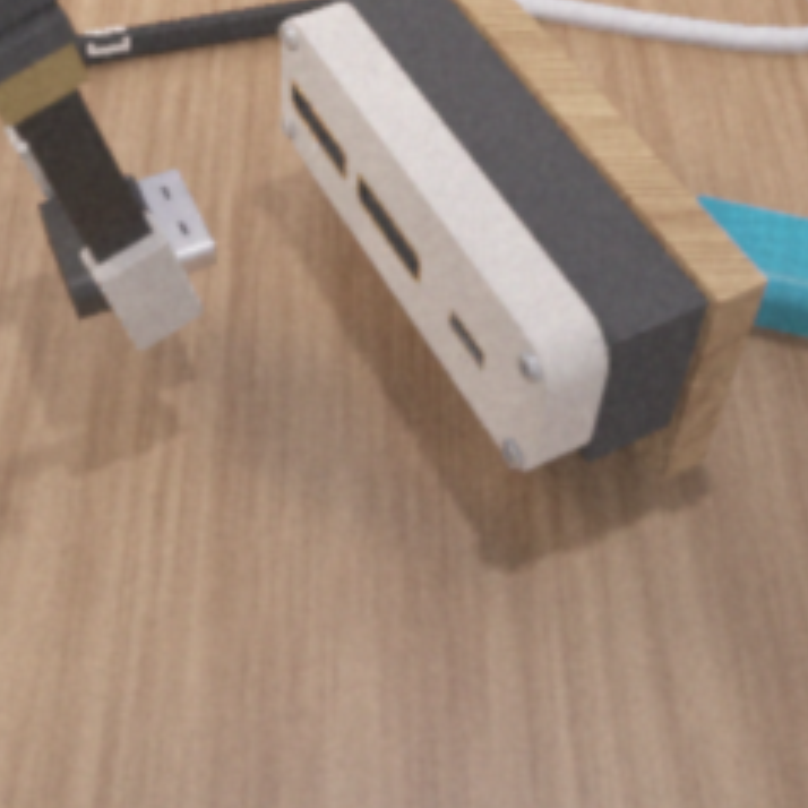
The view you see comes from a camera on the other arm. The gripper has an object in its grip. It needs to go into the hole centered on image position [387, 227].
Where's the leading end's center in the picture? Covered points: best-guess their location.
(196, 215)
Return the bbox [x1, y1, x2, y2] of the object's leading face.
[176, 169, 217, 263]
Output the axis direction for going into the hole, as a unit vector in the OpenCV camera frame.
[0.88, -0.31, 0.36]
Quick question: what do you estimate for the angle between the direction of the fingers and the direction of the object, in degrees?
78.0
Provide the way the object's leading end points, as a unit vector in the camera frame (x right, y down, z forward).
[0.92, -0.29, 0.27]
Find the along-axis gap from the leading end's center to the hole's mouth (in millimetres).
35.5
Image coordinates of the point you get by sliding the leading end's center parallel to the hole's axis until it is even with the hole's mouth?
(343, 162)
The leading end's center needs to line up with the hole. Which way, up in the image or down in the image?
Down
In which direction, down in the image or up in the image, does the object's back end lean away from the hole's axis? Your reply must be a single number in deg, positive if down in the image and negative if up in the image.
-1.9
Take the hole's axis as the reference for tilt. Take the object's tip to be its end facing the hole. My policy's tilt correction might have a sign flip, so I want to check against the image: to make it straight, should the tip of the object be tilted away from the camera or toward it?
The tip should be tilted away from the camera.
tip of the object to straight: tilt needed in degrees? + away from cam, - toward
+5.0°
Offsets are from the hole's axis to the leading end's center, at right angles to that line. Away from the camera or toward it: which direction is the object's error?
Away from the camera.
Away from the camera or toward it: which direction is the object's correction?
Toward the camera.
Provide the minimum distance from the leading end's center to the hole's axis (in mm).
20.4
